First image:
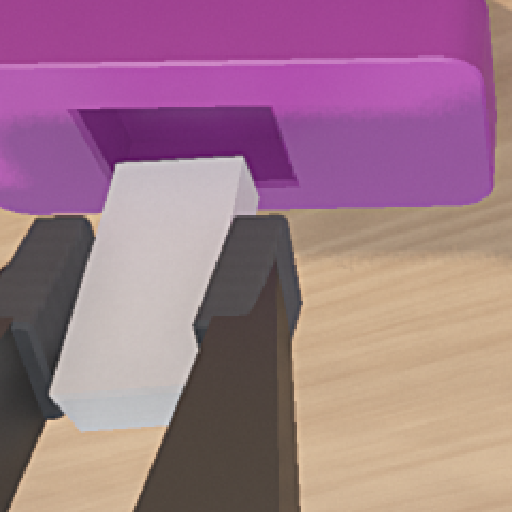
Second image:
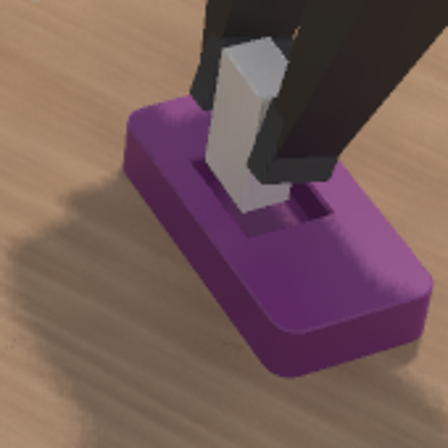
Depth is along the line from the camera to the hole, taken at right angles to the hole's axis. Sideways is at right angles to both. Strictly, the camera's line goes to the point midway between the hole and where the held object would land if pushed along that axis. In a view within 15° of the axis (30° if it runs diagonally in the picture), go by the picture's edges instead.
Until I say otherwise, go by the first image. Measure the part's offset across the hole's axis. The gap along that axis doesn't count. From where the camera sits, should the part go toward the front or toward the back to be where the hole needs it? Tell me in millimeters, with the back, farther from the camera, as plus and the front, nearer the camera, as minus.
-3 mm
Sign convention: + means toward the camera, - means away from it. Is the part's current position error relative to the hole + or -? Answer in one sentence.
The error is -.
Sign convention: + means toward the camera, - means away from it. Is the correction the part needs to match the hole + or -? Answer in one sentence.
The correction is +.
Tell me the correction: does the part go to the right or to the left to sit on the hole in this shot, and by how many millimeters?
To the left, 1 millimeter
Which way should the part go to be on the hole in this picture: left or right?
left
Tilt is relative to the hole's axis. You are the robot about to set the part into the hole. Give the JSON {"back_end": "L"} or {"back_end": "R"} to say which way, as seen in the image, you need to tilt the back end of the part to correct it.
{"back_end": "L"}
